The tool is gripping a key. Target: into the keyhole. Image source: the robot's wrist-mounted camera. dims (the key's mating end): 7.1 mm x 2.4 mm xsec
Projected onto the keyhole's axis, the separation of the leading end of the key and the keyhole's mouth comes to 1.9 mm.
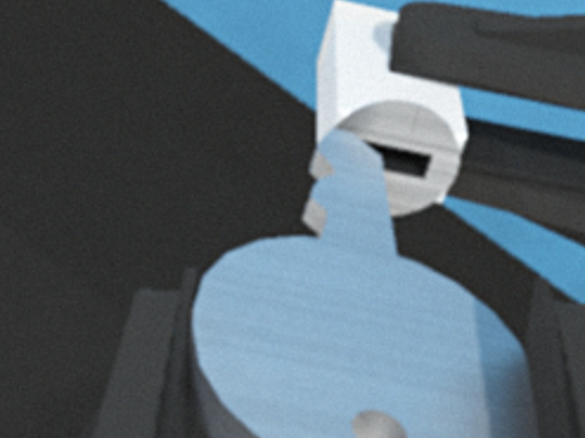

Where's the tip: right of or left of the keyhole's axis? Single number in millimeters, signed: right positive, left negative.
-4.9

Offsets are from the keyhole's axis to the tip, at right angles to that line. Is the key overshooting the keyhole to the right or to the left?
left

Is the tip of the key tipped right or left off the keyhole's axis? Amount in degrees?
2° left

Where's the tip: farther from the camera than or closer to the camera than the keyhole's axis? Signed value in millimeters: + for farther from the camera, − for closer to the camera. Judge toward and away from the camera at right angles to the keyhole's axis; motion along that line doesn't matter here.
-3.5

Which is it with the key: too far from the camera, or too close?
Too close to the camera, 3.5 mm.

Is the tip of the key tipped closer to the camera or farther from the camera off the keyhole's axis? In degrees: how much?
1° closer

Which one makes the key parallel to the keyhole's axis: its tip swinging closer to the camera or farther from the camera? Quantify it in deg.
1° farther

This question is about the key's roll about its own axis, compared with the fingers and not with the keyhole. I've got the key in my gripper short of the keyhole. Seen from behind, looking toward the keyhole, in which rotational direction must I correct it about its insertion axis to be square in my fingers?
Counter-clockwise

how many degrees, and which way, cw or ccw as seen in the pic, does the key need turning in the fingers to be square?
16° ccw

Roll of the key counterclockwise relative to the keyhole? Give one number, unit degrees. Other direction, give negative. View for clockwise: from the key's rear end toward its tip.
-3

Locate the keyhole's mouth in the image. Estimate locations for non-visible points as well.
(391, 158)

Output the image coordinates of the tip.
(338, 141)

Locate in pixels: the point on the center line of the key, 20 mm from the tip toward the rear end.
(352, 273)

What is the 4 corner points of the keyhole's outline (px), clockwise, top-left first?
(357, 138), (433, 154), (424, 179), (349, 163)

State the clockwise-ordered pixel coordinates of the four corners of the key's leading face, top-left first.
(331, 127), (353, 133), (345, 154), (323, 149)

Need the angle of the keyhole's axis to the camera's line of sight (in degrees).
32

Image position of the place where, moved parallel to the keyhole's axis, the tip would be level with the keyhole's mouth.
(338, 130)

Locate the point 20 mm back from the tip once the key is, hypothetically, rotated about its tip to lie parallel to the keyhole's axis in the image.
(341, 271)

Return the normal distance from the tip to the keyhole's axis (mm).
6.0
